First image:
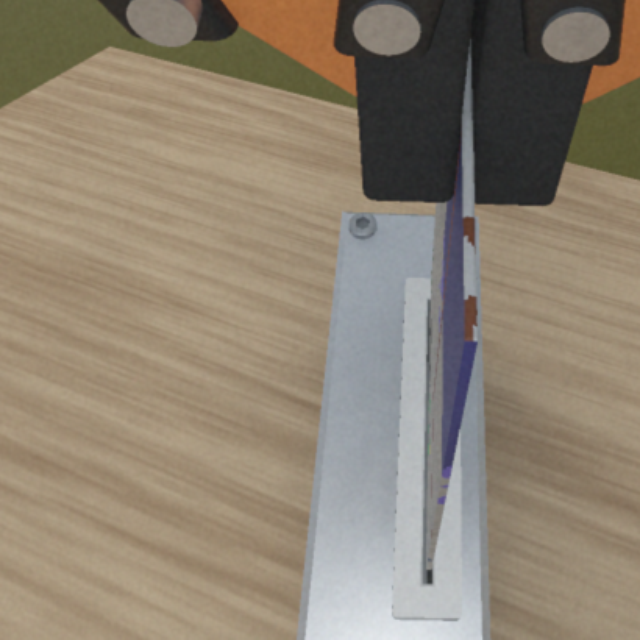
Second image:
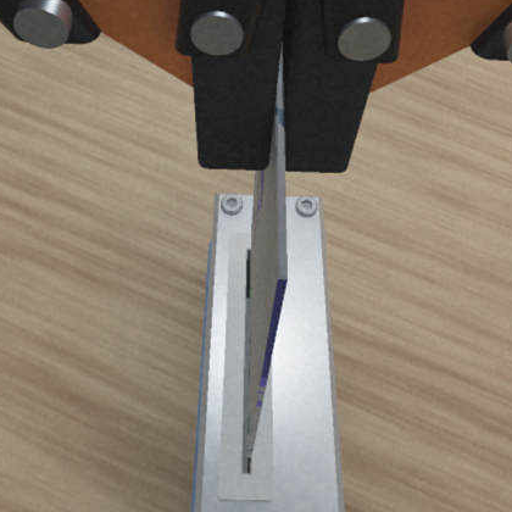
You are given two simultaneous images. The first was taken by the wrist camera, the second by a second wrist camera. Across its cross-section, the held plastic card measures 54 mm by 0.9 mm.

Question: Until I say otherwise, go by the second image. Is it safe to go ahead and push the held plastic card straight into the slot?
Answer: Yes. It's lined up and straight, so push it straight in.
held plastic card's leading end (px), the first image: (431, 403)
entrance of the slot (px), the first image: (430, 425)
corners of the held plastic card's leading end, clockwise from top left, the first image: (430, 278), (435, 278), (431, 560), (426, 560)
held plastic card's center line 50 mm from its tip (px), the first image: (445, 263)
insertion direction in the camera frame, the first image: [-0.05, 0.61, 0.79]
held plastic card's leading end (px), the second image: (251, 327)
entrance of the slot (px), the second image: (248, 347)
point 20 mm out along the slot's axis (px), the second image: (250, 318)
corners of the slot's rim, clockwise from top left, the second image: (246, 249), (253, 249), (250, 471), (241, 471)
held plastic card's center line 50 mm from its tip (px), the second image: (262, 218)
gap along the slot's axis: 13 mm
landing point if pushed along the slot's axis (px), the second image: (249, 346)
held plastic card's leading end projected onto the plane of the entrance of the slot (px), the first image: (428, 427)
